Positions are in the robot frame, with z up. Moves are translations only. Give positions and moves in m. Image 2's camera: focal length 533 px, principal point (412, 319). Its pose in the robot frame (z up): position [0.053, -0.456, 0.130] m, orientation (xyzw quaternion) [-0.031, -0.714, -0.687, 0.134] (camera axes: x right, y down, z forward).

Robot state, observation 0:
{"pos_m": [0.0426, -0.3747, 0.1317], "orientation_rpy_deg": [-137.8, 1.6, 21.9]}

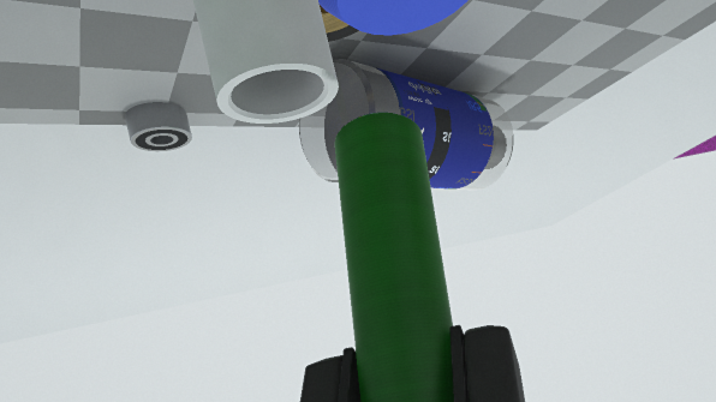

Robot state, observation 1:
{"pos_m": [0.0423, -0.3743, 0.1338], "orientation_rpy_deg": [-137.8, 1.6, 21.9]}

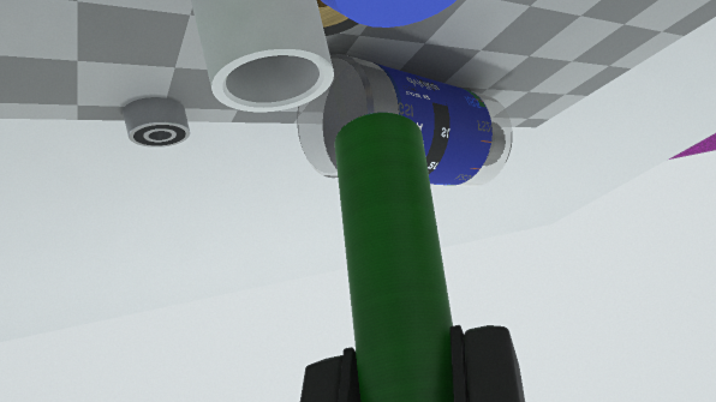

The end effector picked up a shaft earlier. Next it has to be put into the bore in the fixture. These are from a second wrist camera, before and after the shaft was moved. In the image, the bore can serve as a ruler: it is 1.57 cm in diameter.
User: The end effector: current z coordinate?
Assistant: 0.1338
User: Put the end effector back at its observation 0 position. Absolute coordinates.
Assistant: [0.0426, -0.3747, 0.1317]
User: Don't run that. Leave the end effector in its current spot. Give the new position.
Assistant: [0.0423, -0.3743, 0.1338]
